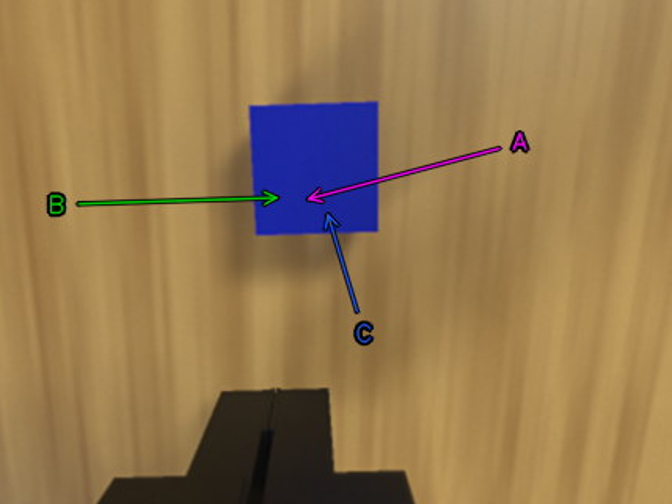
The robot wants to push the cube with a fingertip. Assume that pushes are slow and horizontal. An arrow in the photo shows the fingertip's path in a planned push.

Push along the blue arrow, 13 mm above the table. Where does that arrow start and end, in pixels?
From (357, 311) to (328, 214)

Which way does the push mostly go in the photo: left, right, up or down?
up

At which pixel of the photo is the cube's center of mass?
(315, 170)

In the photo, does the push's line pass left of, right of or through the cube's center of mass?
Through it

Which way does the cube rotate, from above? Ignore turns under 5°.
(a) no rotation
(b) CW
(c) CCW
a
